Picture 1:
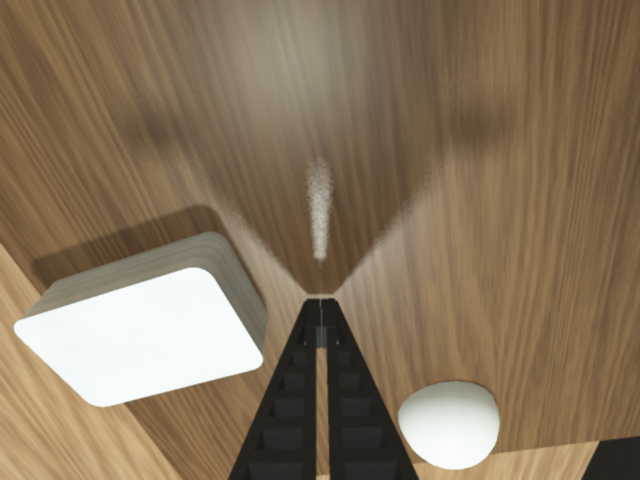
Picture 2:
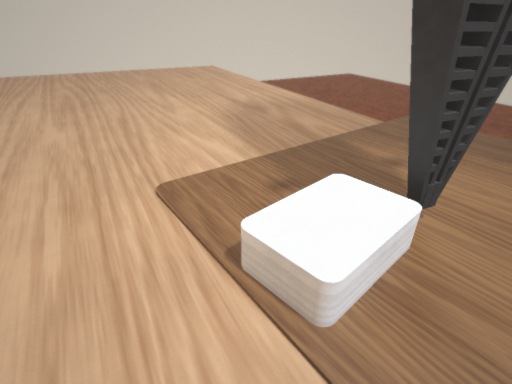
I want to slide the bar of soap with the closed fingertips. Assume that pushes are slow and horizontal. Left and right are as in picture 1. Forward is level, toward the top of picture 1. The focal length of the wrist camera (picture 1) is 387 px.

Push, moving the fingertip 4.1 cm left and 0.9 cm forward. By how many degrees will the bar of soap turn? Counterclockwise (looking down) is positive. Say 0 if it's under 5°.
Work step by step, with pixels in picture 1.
The push goes from [321, 308] to [217, 291].
In picture 1, it goes mostly left.
The center of mass is at [153, 323].
The push's line passes above the center of mass.
Pushing left, above the center of mass, turns it counterclockwise.
Answer: 10

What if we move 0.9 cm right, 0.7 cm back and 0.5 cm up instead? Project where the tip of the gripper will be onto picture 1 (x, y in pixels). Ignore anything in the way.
[343, 330]

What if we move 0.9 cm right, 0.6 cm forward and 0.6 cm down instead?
[342, 287]
